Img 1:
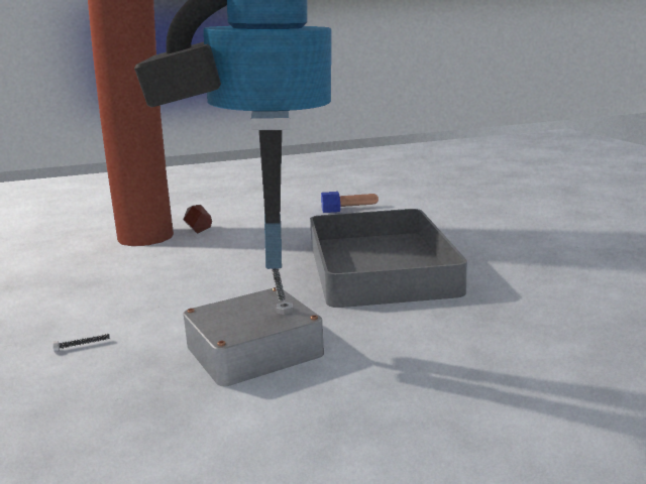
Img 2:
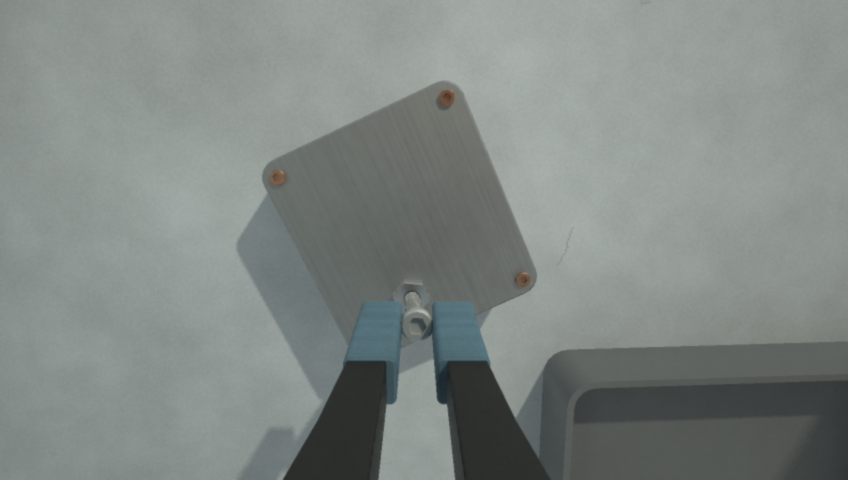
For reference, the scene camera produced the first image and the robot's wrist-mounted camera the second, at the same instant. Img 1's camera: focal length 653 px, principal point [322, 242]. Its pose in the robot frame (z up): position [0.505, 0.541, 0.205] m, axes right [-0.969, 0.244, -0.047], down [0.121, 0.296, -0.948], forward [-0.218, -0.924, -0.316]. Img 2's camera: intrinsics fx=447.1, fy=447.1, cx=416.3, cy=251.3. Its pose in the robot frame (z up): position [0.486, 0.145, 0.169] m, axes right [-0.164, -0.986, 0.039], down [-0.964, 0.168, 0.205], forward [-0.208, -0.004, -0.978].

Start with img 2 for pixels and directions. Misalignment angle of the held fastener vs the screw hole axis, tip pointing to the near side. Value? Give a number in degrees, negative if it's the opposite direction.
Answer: -8

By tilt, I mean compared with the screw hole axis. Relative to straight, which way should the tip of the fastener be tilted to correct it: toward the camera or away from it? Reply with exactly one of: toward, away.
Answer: toward

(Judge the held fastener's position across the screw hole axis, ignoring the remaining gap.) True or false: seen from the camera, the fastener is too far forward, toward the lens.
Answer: True

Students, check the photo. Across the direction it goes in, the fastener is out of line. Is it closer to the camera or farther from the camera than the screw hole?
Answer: Closer
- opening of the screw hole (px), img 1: [284, 305]
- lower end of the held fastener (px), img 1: [282, 299]
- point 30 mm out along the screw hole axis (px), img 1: [281, 262]
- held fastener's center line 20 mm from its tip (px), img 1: [275, 272]
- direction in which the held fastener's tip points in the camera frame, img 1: [0.19, 0.93, 0.32]
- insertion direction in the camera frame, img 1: [0.05, 0.95, 0.32]
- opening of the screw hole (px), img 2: [411, 298]
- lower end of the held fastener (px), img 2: [412, 299]
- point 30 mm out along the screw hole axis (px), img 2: [415, 334]
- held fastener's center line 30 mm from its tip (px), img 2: [415, 319]
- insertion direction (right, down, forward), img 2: [-0.04, -0.20, 0.98]
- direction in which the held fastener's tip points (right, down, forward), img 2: [-0.04, -0.06, 1.00]
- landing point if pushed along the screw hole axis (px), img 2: [411, 295]
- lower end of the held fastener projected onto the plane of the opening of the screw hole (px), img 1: [282, 305]

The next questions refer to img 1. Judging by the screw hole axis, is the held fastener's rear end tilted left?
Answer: yes
